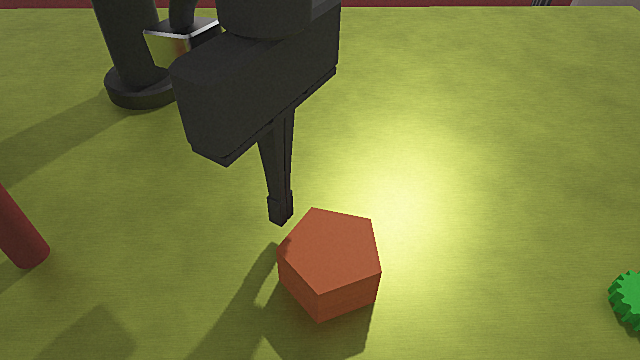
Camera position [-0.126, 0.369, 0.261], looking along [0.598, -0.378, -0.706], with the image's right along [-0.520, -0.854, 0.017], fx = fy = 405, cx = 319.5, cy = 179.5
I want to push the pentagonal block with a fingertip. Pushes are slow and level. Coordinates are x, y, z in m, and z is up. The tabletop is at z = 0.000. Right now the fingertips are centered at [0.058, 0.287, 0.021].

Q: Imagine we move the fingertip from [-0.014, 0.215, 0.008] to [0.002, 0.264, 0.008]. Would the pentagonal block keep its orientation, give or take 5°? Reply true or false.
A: true
